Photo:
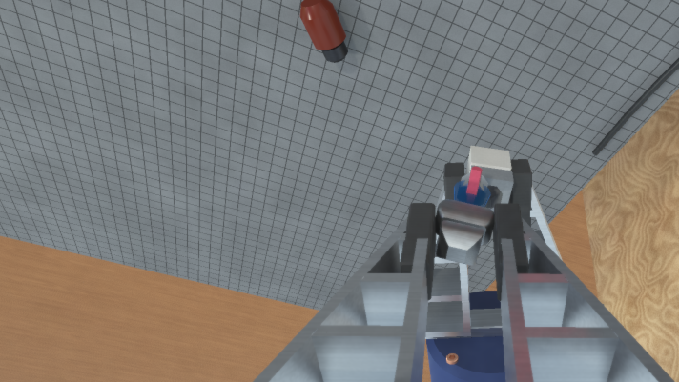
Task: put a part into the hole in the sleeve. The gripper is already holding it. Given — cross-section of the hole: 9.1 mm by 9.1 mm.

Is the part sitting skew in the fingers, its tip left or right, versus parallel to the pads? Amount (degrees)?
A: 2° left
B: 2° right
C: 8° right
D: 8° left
C

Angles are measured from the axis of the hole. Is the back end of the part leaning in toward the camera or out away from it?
toward

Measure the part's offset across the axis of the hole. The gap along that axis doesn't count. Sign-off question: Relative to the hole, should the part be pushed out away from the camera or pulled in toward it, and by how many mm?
Out away from the camera, 7 mm

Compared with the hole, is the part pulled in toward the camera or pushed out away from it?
Pulled in

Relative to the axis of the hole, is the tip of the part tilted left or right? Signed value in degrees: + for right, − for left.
8

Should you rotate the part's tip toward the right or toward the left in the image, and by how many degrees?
Toward the left, 8°

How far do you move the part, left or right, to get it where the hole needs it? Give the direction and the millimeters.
4 mm right

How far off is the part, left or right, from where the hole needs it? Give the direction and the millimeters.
4 mm left

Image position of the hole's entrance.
(488, 196)

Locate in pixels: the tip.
(474, 181)

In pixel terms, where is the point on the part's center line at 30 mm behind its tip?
(461, 233)

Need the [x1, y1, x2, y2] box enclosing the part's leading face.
[464, 172, 485, 190]

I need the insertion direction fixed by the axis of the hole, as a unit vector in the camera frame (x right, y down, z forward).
[0.02, -0.59, 0.81]

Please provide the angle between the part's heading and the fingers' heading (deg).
8°

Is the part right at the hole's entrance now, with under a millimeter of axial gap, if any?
Yes

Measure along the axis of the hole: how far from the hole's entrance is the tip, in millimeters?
1 mm

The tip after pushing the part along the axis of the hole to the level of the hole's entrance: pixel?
(474, 180)

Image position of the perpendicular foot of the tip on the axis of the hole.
(488, 197)
